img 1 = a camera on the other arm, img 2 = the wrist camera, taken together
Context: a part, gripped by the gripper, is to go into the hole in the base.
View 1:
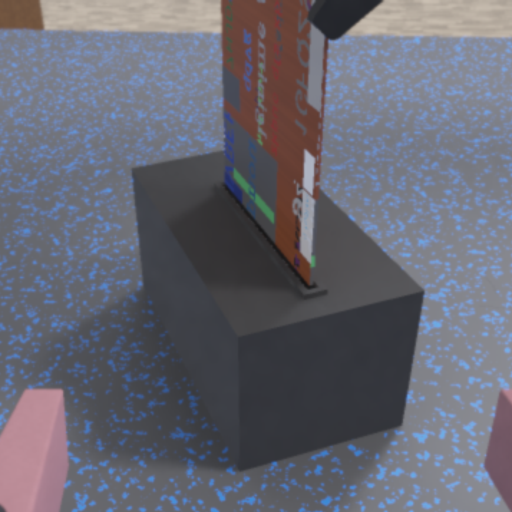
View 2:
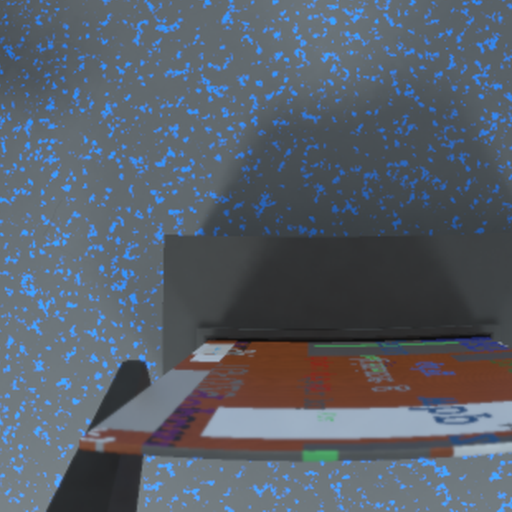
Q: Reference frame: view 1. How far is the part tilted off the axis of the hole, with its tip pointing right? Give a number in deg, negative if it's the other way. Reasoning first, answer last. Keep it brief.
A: Tip at (264, 228)
50 mm back along its center line: (267, 20)
If it were straight, that would be at (266, 20)
The difference has a component of 0.6 px right
At about 4.82 px/mm, that's 0.6 / 4.82 = 0.1 mm
Its rear end leans asin(0.1 / 50) = 0° that way
Answer: 0
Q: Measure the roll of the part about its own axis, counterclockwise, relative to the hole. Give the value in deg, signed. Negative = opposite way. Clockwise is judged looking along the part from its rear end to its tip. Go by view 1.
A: 0
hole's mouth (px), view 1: (264, 229)
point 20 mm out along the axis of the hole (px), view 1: (265, 154)
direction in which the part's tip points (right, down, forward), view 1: [0.06, 0.78, 0.62]
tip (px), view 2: (349, 344)
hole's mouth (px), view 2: (349, 344)
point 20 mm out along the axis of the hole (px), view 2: (355, 357)
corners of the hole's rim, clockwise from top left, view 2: (208, 337), (488, 334), (488, 344), (208, 347)
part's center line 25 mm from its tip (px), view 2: (356, 361)
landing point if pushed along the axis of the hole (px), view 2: (349, 344)
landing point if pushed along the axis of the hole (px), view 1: (264, 229)
